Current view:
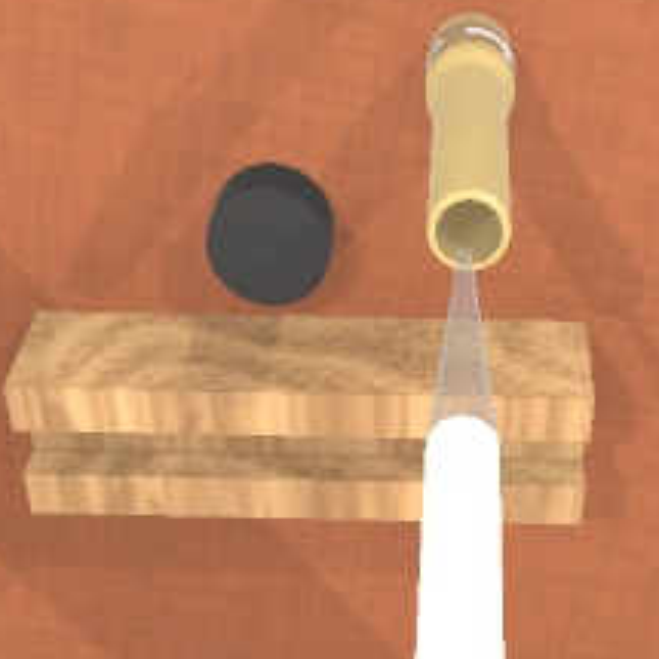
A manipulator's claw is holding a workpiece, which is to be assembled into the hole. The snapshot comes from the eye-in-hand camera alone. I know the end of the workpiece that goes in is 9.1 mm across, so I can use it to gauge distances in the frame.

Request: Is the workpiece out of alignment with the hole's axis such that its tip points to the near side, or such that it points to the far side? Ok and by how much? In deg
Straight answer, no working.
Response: 0.0°

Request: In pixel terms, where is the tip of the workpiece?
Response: (464, 252)

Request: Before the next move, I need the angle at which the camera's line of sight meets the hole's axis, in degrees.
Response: 25.6

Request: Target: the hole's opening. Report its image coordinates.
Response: (468, 232)

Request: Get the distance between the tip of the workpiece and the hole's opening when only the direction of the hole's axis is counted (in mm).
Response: 6.0

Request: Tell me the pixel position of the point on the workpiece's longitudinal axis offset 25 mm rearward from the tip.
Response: (463, 333)

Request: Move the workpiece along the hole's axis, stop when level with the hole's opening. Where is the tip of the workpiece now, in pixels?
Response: (464, 234)

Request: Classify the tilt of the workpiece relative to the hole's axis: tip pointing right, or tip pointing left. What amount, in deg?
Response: 0.0°

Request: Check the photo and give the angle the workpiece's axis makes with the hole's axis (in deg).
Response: 0.0
